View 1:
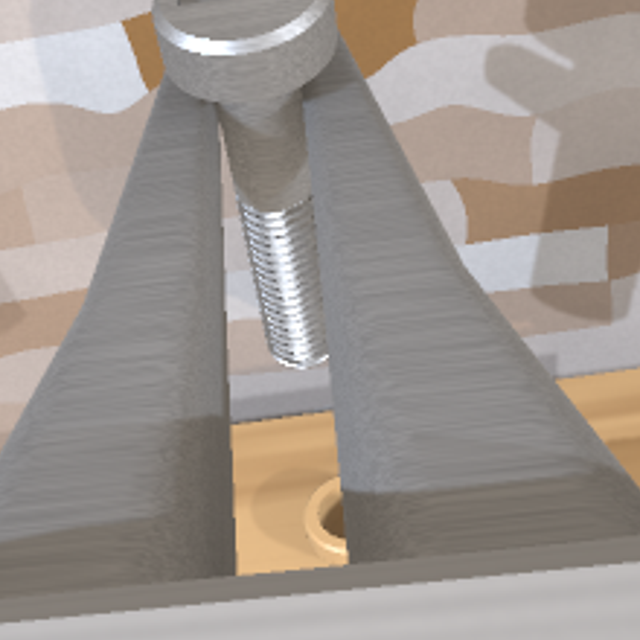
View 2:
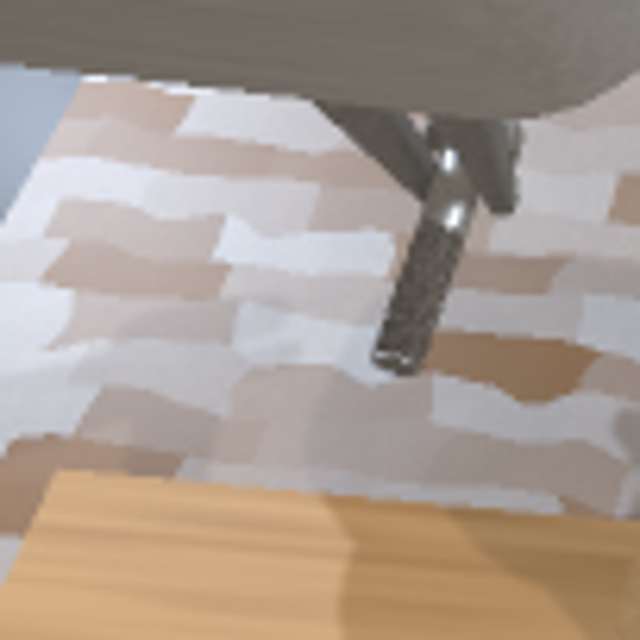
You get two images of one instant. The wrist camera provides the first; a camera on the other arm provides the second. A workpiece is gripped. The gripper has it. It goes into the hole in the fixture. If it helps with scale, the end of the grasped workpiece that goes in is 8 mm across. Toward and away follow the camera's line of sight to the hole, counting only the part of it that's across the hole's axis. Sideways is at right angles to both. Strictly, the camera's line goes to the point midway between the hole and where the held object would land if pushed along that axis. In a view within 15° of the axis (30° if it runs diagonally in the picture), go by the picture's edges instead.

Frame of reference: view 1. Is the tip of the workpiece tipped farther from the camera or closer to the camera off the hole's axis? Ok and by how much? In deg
Farther, 6.7 deg

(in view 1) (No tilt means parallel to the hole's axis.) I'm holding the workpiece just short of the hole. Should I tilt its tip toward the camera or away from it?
Toward the camera.

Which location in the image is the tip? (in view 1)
(303, 341)

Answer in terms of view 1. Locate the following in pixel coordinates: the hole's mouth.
(352, 510)

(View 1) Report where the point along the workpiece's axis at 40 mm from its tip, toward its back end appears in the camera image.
(251, 52)

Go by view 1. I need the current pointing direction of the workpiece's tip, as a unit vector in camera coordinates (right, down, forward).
[0.16, 0.67, 0.72]

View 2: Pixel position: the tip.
(395, 366)

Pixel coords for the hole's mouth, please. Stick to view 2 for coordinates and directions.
(343, 516)

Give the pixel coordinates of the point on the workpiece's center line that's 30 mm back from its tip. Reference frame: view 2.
(451, 204)

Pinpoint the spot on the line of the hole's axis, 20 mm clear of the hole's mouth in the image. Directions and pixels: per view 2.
(385, 402)

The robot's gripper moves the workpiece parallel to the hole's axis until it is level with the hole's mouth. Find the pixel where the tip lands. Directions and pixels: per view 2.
(338, 521)

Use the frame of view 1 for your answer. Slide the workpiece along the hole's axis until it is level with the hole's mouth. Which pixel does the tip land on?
(339, 500)
